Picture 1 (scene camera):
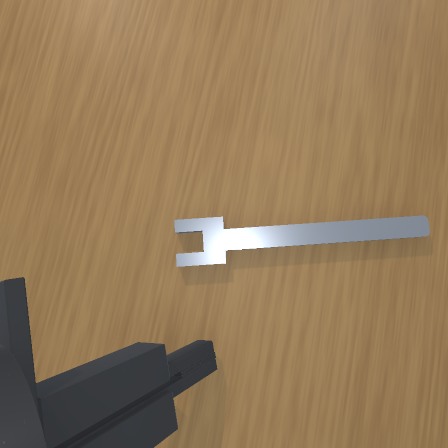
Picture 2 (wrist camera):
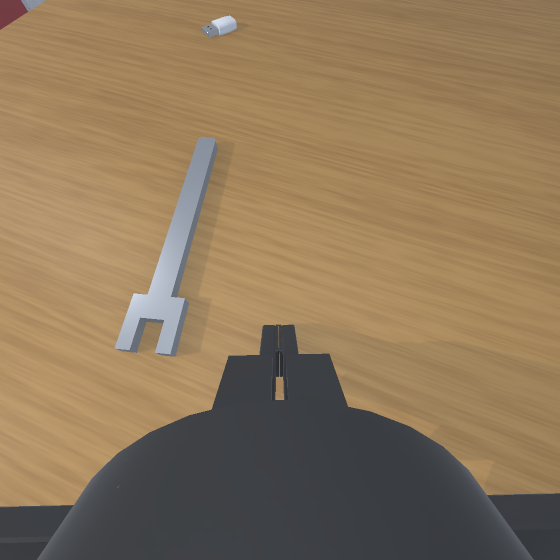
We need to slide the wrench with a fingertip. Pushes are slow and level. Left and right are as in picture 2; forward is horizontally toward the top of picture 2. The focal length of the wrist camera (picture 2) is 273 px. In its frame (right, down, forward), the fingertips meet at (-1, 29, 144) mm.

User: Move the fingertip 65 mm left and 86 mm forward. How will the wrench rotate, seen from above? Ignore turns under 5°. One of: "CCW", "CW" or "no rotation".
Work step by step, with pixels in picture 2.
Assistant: The push goes from (278, 335) to (179, 206).
In picture 2, it goes mostly up.
The center of mass is at (180, 236).
The push's line passes right of the center of mass.
Pushing up, right of the center of mass, turns it counterclockwise.
Answer: CCW

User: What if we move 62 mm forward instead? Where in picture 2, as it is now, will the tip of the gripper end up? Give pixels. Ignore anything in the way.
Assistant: (278, 236)

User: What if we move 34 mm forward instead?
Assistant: (278, 277)
